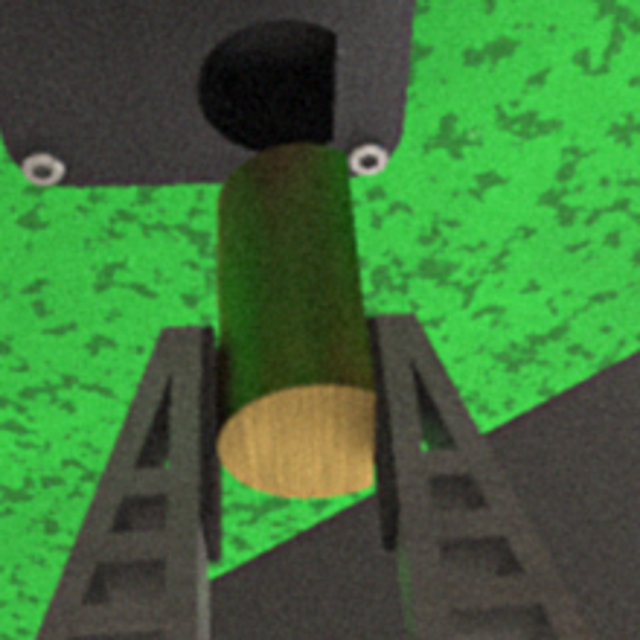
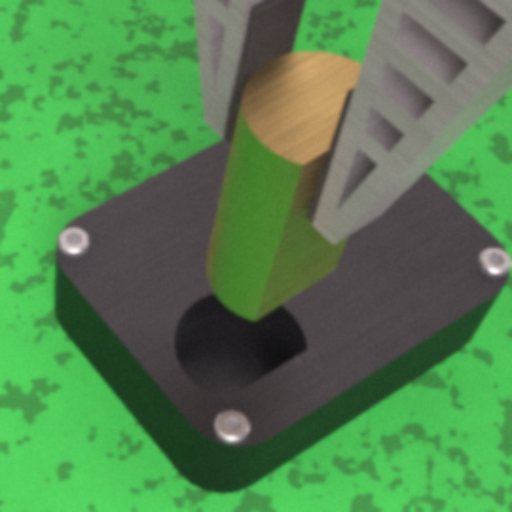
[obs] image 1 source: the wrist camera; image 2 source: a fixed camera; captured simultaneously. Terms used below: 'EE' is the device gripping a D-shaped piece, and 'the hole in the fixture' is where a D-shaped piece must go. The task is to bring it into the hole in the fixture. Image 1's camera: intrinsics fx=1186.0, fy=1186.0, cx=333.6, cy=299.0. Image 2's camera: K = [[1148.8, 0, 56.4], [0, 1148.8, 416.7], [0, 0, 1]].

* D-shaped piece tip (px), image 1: (299, 207)
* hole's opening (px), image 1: (282, 90)
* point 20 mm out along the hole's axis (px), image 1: (288, 183)
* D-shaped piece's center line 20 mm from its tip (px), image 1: (308, 320)
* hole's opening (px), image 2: (240, 344)
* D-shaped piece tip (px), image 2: (270, 270)
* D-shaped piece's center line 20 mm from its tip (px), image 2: (294, 193)
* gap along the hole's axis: 25.1 mm
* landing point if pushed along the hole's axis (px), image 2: (246, 348)
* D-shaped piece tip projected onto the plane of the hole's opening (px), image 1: (291, 88)
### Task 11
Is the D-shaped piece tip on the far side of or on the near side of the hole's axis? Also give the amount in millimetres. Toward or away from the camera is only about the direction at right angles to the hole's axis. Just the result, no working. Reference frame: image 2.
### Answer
near side, 0.5 mm
